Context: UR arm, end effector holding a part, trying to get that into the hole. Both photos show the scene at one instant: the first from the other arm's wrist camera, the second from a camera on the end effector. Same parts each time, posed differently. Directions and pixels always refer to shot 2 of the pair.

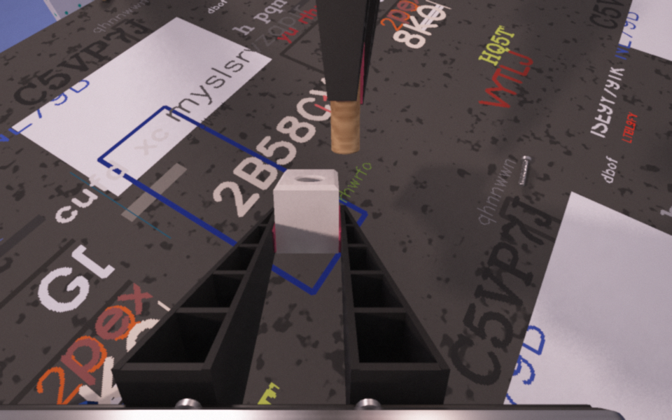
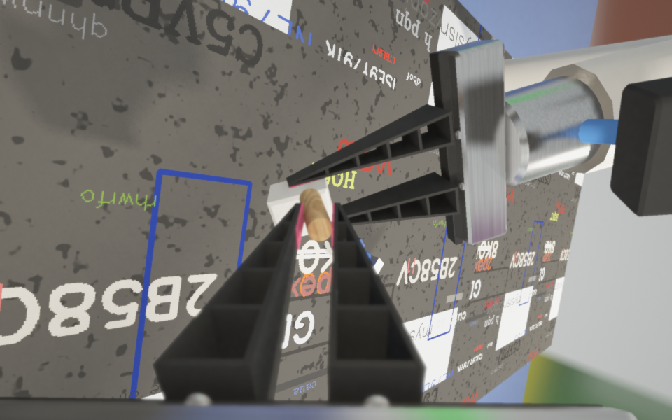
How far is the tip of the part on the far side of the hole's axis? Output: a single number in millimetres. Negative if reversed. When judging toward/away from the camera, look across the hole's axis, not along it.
-15.3

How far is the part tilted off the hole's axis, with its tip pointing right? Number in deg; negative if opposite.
-6

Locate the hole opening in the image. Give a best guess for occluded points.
(309, 214)

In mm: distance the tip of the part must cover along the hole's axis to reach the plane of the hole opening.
12.2 mm

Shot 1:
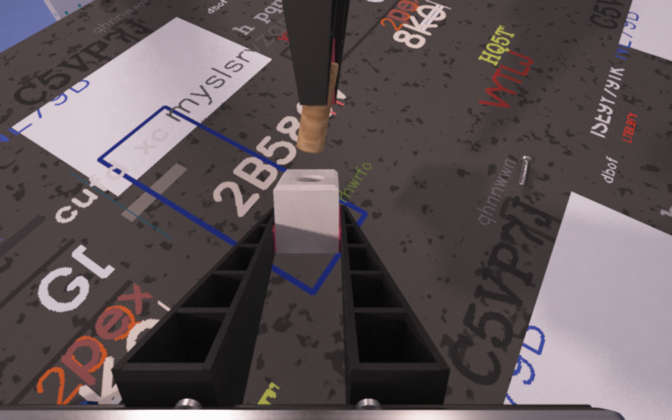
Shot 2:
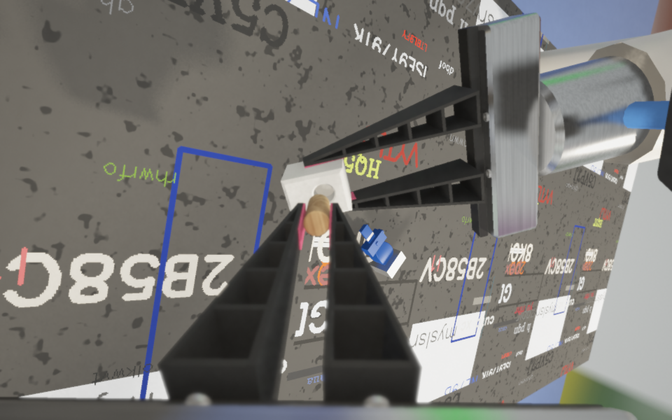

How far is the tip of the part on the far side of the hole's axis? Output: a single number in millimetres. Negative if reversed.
+0.8

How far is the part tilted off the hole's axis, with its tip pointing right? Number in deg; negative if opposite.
0

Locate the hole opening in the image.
(323, 194)

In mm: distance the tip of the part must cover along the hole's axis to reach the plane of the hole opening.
11.8 mm

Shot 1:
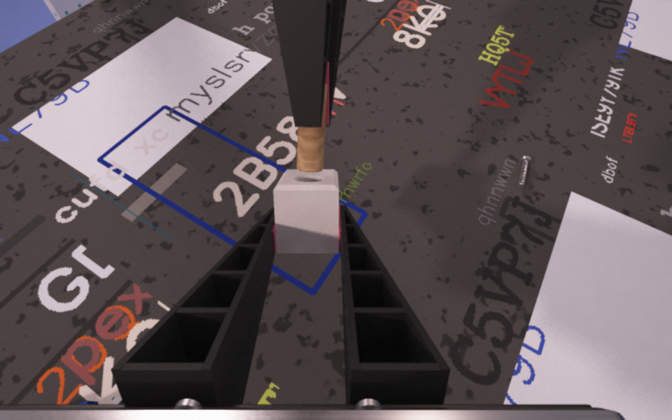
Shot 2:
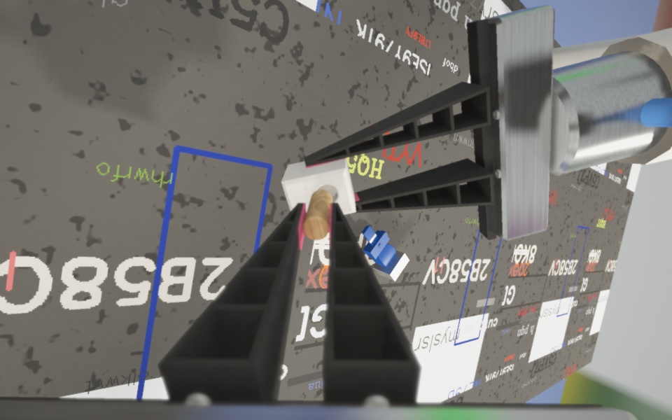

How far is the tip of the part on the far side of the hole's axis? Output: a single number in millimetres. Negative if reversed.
+0.9

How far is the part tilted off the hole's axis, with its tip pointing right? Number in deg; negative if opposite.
+2

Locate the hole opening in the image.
(326, 195)

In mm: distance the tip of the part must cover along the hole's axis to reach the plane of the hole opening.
3.1 mm
